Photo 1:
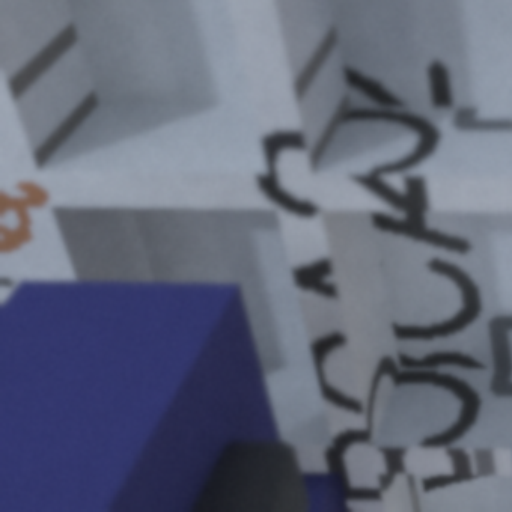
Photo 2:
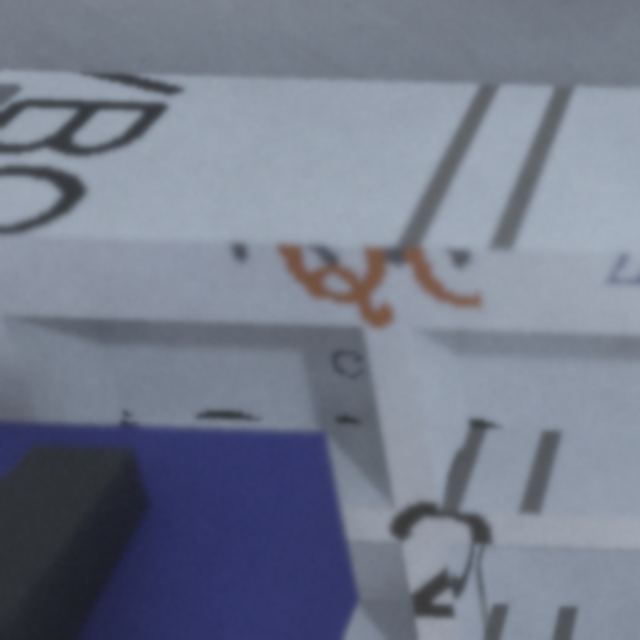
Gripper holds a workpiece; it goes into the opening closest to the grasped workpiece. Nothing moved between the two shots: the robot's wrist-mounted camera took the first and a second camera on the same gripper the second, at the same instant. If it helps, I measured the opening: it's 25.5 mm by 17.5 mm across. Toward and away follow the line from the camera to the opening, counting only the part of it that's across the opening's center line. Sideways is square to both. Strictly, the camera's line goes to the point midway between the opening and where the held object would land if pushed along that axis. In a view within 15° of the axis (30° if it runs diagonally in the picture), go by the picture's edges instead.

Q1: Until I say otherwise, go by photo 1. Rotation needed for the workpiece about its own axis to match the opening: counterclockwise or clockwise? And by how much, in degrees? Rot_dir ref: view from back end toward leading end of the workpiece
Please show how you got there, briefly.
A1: Across its leading end, its midline runs from [82, 393] to [266, 397]
Matched to the opening, that would run from [82, 393] to [266, 397]
So it's rolled about 0°
=> 0°

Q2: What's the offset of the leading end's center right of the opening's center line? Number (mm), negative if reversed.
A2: 0.6

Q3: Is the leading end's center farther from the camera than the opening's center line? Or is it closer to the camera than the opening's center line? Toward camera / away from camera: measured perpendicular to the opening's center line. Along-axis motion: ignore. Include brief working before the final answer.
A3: Photo 1: leading end at [174, 395], opening at [200, 333]
Photo 2: leading end at [176, 505], opening at [207, 416]
Let g be the gap along the axis, d the offset away from photo 1's camera, and s the offset to the right in photo 1
s ≈ 0.6 mm
In photo 1 it looks 4.8 mm out along the axis: 0.75 g + 0.66 d = 4.8
In photo 2 it looks 1.4 mm across the axis (right is positive): -1.0 d = 1.4
Solving: g = 7.6 mm, d = -1.4 mm
=> Closer
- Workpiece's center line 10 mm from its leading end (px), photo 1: [111, 503]
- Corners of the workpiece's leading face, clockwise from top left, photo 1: [40, 281], [235, 284], [293, 497], [120, 493]
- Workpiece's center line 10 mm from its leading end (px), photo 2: [106, 622]
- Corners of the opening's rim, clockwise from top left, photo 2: [1, 315], [363, 326], [396, 510], [65, 499]
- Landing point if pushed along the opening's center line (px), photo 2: [221, 430]
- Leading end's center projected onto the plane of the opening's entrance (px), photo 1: [214, 326]

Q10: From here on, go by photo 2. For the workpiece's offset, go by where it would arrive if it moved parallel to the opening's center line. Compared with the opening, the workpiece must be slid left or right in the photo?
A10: Left

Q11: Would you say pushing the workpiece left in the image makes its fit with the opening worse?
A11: No

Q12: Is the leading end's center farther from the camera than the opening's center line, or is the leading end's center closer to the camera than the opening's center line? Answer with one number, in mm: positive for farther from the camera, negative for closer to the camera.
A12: 0.6
